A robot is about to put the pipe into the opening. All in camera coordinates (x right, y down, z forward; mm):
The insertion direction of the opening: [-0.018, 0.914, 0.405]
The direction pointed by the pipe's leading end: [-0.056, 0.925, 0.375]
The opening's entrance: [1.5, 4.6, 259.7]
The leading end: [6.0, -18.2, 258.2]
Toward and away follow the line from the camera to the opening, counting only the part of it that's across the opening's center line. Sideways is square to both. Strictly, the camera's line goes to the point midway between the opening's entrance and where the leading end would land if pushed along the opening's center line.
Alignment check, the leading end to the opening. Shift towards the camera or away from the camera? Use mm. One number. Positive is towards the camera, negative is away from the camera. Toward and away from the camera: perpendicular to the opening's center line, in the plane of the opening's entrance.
+8
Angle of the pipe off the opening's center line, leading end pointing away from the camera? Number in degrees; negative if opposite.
-2
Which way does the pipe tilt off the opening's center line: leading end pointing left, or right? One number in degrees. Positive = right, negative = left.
-2
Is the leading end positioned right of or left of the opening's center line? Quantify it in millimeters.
Right, 4 mm
